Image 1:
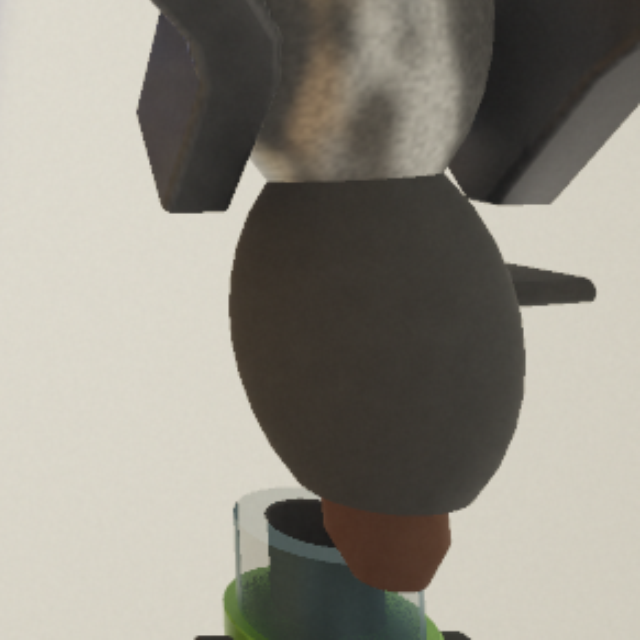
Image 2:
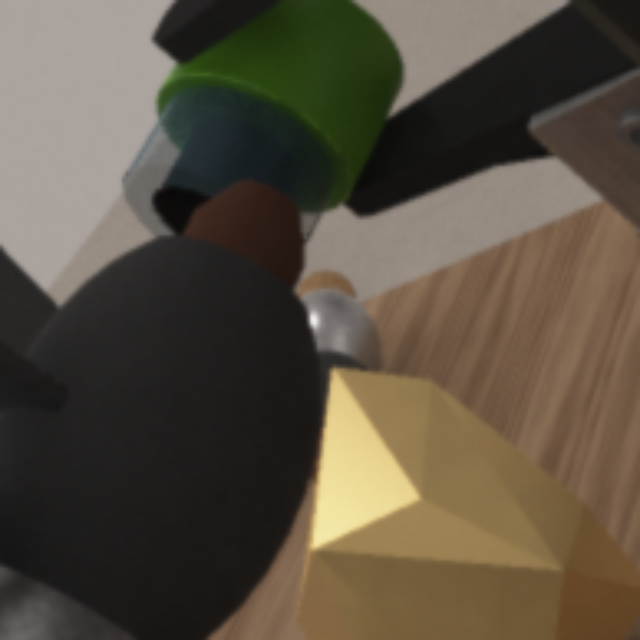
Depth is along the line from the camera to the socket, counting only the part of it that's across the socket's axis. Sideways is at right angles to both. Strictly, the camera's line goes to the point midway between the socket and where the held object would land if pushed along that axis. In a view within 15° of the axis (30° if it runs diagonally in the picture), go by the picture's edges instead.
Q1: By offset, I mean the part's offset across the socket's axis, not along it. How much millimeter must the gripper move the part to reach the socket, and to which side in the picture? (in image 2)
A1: 3.8 mm to the left
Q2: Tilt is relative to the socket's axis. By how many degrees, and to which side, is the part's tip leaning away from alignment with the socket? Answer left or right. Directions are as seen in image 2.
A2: 3 degrees, left
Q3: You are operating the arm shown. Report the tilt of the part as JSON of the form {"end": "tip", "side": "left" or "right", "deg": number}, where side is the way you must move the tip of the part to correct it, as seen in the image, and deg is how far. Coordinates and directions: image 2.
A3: {"end": "tip", "side": "right", "deg": 3}
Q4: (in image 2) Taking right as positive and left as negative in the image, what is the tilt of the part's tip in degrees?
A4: -3°
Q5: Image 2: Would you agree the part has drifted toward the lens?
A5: Yes
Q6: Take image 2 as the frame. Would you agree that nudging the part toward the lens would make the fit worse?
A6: Yes
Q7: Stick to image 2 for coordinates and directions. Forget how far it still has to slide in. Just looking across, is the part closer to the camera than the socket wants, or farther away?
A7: closer
